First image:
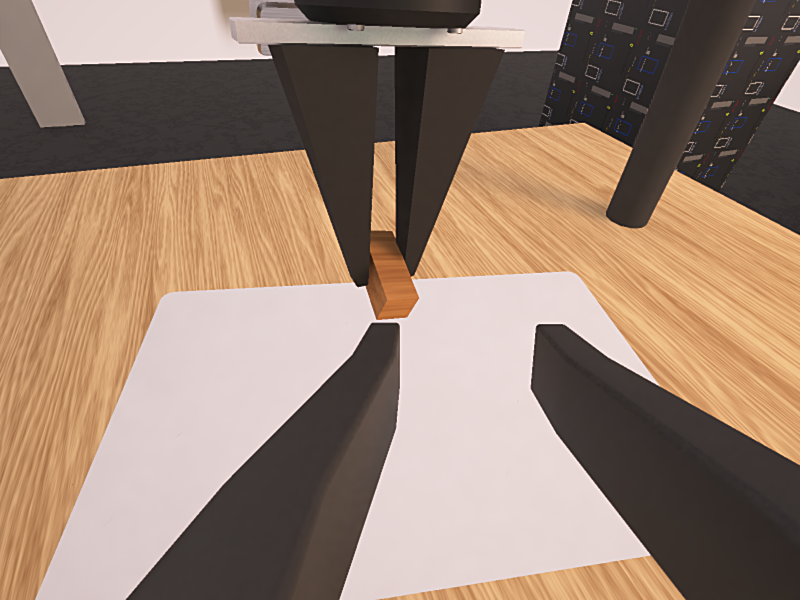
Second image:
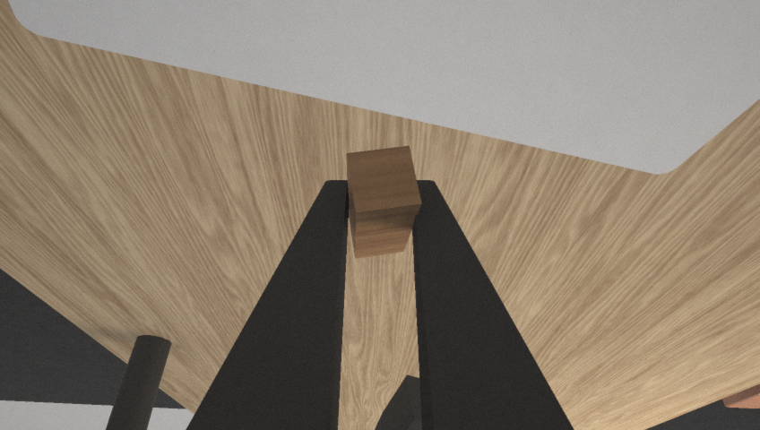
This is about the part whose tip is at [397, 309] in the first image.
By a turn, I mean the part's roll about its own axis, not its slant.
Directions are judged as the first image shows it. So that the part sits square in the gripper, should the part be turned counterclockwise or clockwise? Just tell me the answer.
Counterclockwise
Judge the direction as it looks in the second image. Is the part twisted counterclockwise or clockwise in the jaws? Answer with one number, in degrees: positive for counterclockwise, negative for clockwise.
10
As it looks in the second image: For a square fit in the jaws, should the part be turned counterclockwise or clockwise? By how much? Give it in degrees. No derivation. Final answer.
Clockwise, 10 degrees
